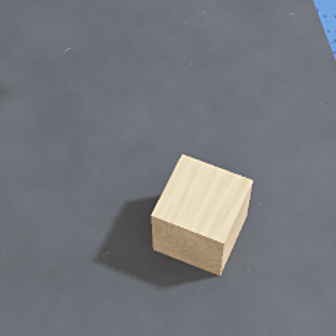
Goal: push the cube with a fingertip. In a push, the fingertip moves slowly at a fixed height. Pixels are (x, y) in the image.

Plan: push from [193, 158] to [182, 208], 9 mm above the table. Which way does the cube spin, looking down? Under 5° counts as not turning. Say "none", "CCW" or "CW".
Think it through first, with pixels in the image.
In the image, it goes mostly down.
The center of mass is at [201, 216]. Projected to the push's height, it's at [200, 227].
The push's line passes left of the center of mass.
Pushing down, left of the center of mass, turns it counterclockwise.
Answer: CCW
